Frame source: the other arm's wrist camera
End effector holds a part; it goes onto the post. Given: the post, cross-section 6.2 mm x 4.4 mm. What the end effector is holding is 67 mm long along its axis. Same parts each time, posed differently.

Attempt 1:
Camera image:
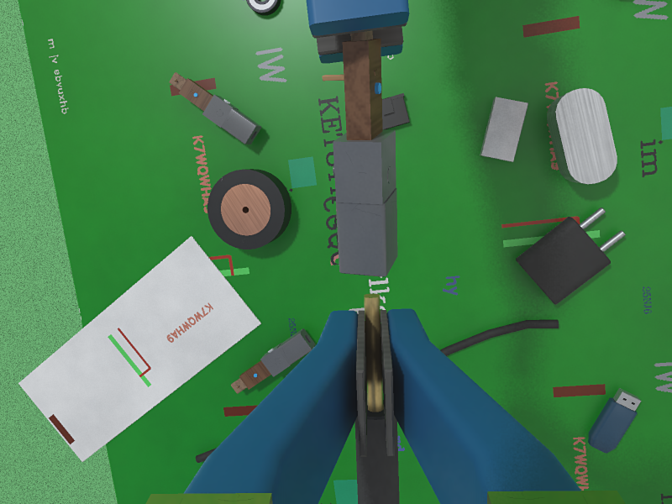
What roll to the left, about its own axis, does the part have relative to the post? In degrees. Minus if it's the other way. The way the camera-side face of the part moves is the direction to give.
15
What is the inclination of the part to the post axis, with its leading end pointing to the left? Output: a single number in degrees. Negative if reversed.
0
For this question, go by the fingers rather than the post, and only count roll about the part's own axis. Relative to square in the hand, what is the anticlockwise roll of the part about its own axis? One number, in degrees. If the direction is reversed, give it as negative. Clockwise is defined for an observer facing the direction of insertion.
-15

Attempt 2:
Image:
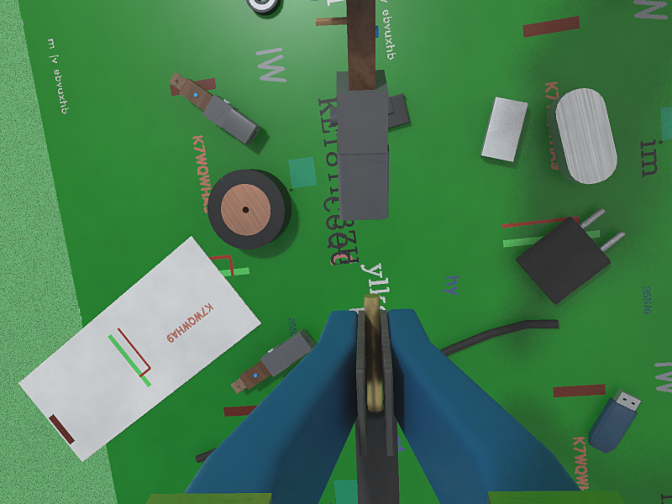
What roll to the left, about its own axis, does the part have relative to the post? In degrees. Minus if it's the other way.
-2
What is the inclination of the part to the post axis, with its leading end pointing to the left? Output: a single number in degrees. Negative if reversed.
1

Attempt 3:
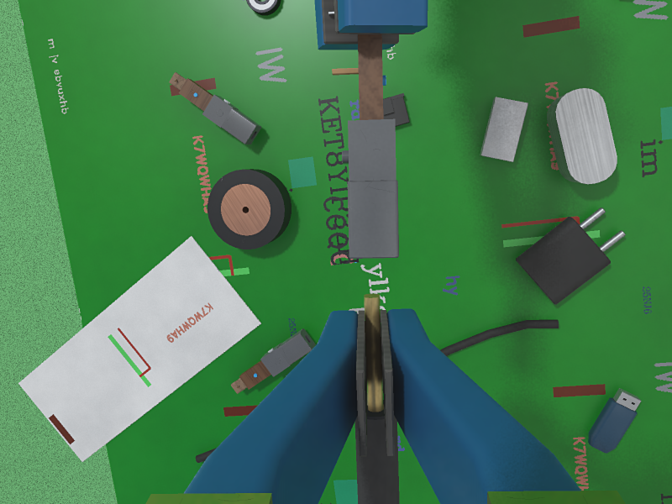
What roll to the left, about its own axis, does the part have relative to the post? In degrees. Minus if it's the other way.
0
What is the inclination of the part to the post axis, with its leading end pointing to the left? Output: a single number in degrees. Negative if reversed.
1
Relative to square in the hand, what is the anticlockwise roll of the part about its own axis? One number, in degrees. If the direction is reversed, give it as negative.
-19

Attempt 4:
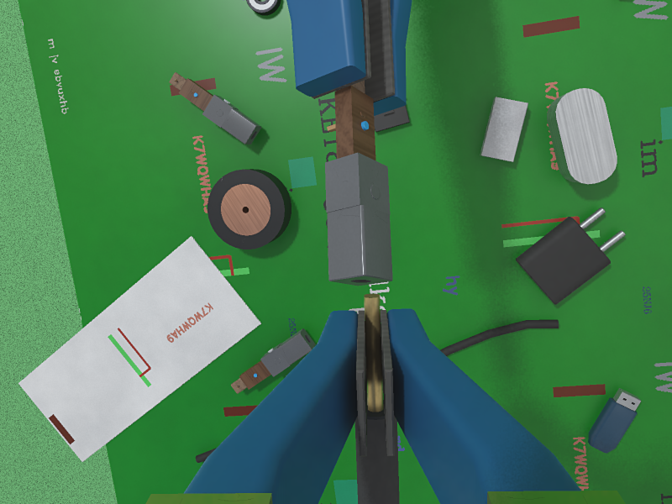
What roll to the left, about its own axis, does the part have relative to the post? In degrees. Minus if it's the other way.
34
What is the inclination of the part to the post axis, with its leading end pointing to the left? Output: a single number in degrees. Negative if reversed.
0
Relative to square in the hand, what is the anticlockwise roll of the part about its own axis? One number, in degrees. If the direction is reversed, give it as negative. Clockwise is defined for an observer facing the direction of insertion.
-2

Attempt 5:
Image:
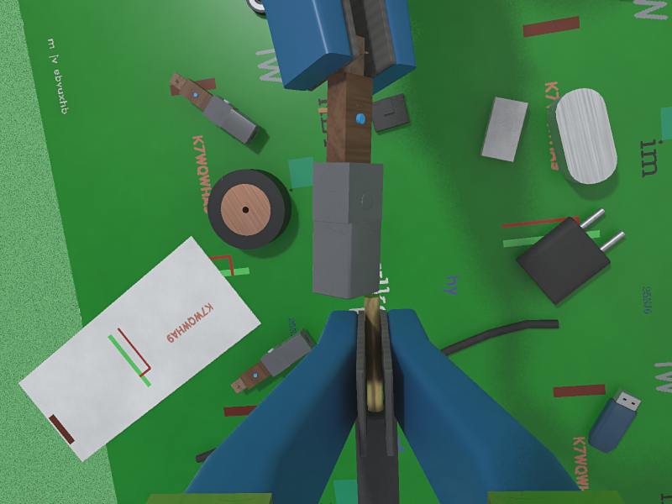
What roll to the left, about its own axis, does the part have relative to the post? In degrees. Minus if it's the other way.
35
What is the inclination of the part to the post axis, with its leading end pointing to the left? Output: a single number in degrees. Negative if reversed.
3
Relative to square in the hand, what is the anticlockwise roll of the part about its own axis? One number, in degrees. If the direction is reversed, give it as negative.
14

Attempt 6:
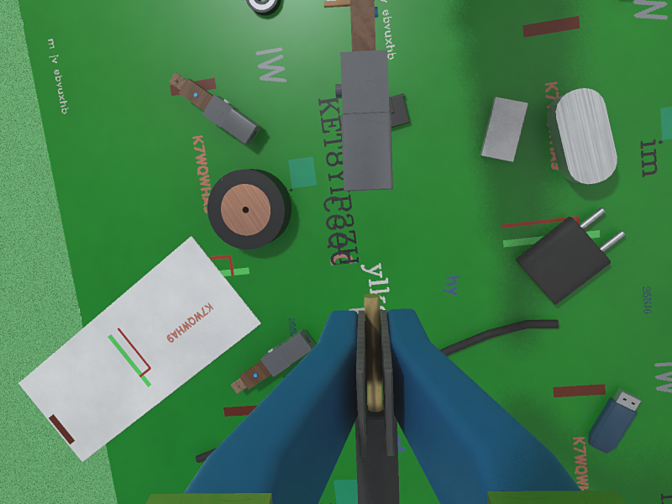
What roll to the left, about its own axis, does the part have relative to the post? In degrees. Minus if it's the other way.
0
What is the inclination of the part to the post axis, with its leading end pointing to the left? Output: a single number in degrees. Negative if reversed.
0

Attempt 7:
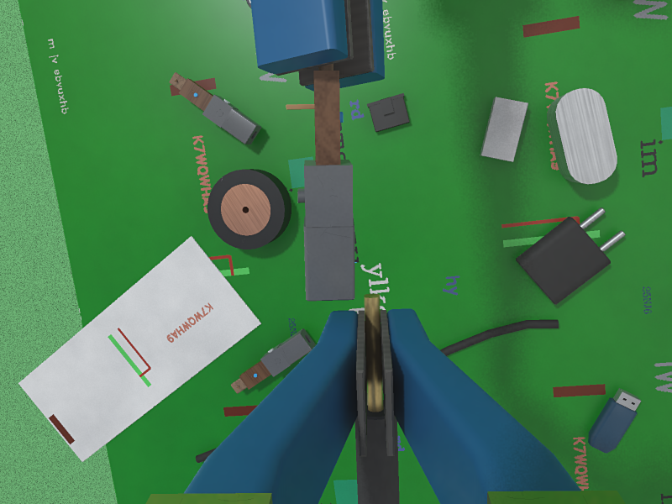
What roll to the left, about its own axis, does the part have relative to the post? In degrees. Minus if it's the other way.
-5
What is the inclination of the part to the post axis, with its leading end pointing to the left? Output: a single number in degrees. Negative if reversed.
2
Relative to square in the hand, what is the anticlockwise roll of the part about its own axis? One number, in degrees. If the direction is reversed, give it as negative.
30
